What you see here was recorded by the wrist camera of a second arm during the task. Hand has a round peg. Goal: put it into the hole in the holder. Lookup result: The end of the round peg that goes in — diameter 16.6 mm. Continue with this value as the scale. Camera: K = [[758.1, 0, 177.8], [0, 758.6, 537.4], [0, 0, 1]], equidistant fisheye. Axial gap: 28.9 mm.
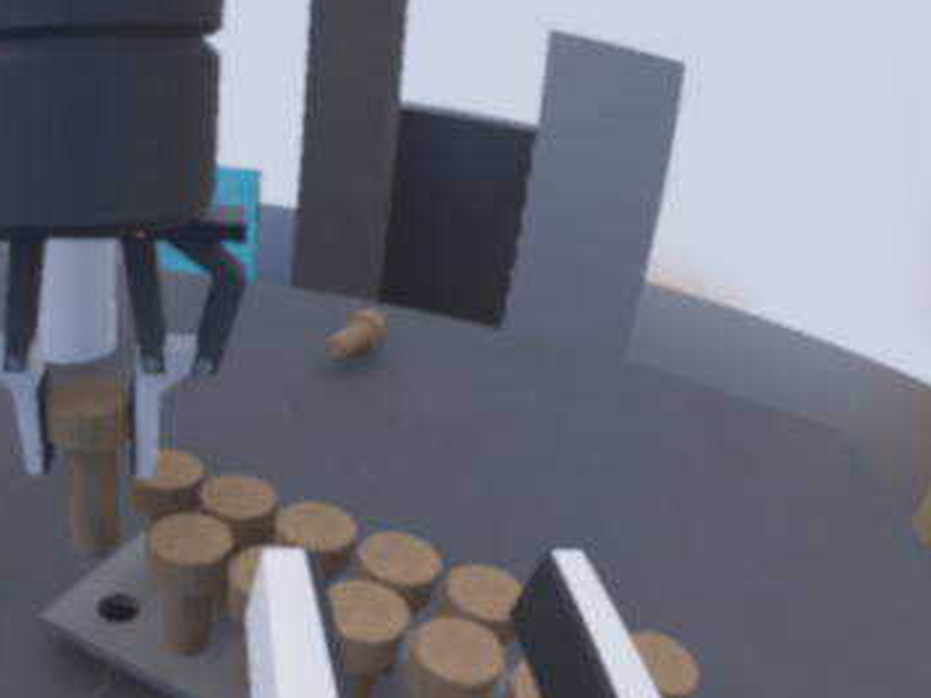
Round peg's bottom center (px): (96, 546)
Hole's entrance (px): (119, 607)
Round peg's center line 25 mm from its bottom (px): (93, 486)
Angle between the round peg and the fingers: 1°
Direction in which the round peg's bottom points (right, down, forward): [-0.02, 0.80, 0.59]
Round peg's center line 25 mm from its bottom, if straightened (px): (93, 486)
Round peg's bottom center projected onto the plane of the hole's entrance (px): (100, 607)
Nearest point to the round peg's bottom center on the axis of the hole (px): (116, 546)
